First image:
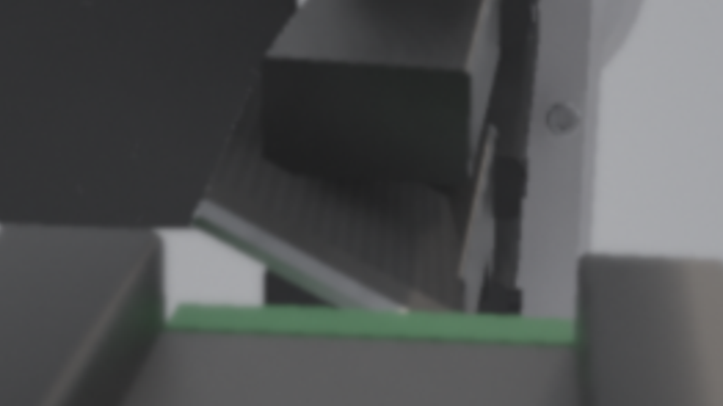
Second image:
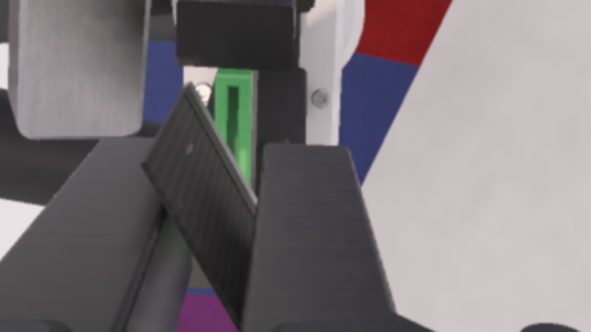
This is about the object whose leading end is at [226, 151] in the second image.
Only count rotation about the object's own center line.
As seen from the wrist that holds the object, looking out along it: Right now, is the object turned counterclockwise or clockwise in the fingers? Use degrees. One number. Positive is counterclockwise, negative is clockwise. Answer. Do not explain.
29.0

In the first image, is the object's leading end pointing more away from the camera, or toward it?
toward

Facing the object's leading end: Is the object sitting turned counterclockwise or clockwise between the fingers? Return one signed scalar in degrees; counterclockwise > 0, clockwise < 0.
-29.0
